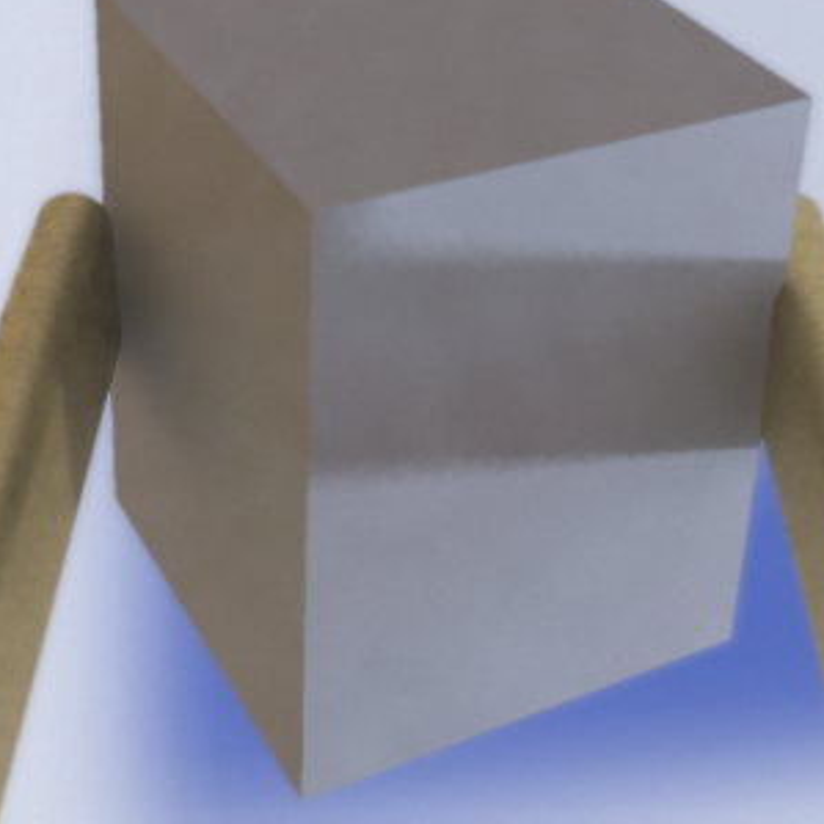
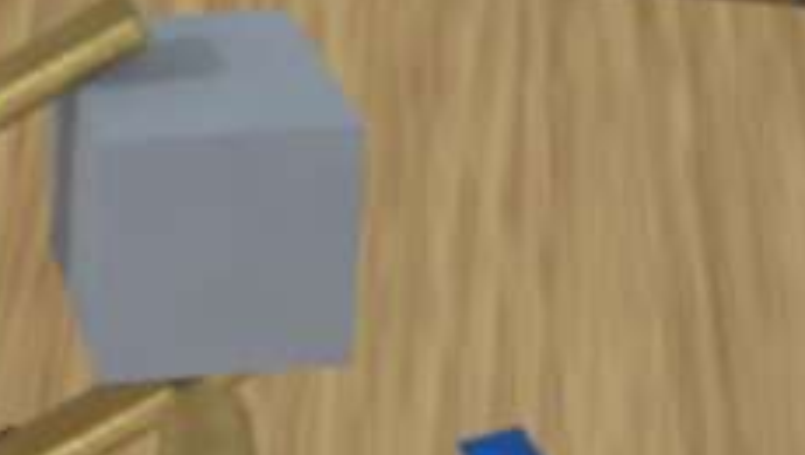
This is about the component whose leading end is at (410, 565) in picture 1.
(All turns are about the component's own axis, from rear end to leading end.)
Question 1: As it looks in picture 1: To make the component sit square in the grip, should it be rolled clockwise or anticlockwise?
clockwise

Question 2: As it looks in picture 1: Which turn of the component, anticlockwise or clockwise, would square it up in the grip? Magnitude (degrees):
clockwise, 29°

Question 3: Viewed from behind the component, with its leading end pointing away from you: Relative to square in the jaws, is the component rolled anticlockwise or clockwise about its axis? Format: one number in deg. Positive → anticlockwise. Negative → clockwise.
29

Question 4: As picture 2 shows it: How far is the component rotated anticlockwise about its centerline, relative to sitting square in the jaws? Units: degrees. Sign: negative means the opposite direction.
-29
